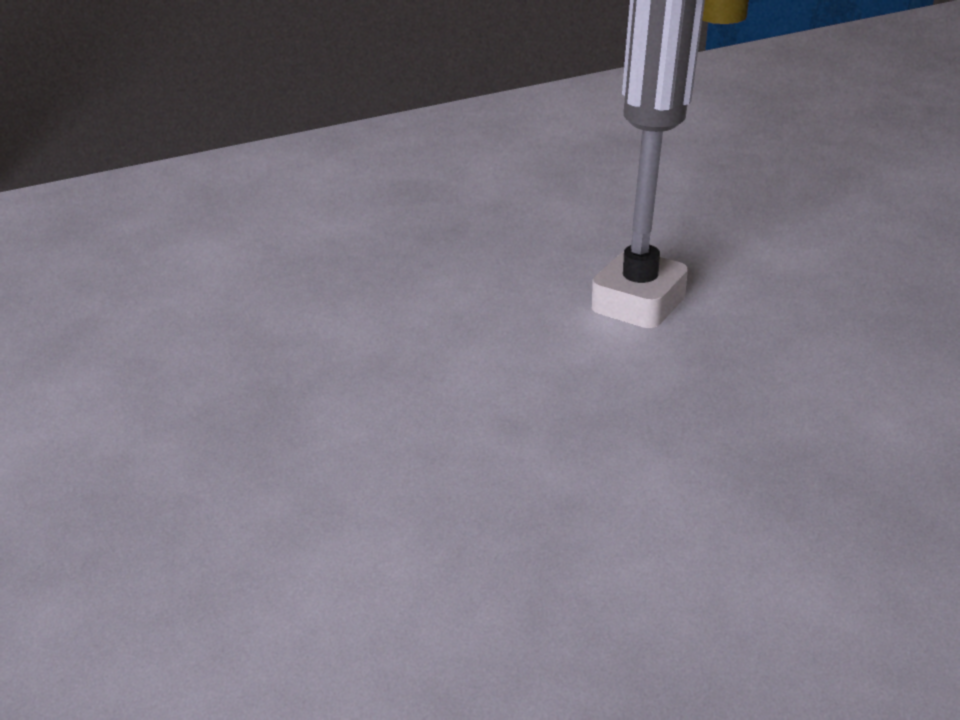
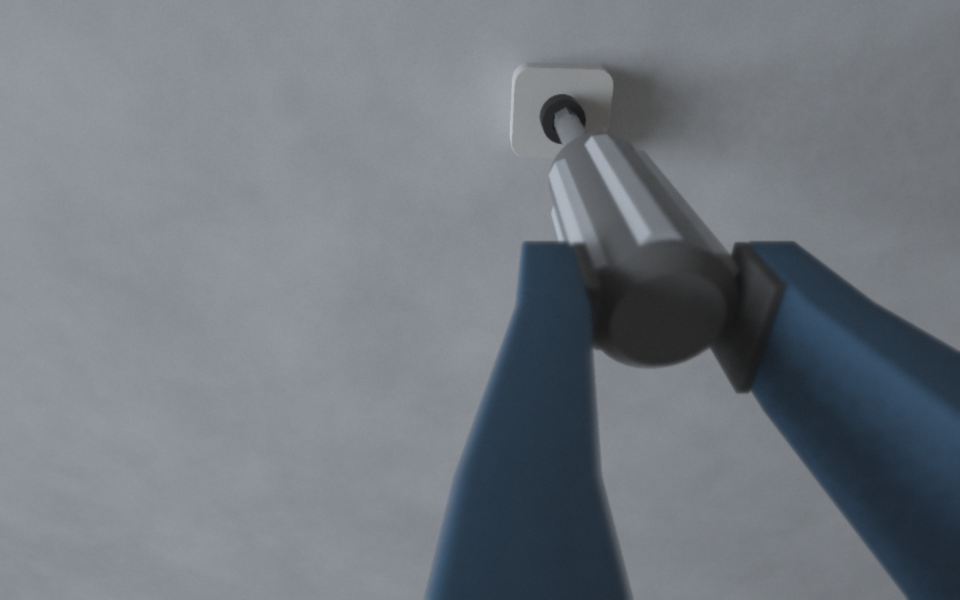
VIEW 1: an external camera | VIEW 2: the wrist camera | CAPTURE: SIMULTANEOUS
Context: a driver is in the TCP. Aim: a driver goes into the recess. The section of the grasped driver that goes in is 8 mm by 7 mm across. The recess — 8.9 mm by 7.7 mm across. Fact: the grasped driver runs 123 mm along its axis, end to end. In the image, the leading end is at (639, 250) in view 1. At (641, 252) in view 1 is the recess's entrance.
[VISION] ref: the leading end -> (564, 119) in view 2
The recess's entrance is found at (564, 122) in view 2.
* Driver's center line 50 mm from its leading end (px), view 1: (651, 138)
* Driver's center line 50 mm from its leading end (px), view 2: (588, 166)
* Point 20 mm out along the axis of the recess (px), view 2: (571, 136)
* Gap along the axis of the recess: 0 mm
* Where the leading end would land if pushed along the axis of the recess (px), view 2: (564, 118)
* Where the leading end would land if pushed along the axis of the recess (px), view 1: (639, 251)
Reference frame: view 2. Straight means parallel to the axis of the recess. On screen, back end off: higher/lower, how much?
Lower, 2°
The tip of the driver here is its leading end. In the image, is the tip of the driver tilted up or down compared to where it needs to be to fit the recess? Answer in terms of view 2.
up
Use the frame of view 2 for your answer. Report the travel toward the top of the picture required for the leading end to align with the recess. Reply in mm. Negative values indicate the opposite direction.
-1
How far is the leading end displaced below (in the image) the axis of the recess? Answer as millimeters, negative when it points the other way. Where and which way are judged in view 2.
-1
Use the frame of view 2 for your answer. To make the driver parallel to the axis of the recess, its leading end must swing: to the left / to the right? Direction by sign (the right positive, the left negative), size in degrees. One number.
1
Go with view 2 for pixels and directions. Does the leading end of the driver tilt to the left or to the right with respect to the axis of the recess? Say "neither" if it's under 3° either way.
neither
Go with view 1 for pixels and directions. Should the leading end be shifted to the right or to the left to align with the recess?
Right
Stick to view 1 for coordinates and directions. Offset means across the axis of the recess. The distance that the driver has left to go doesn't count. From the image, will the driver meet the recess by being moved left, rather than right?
No
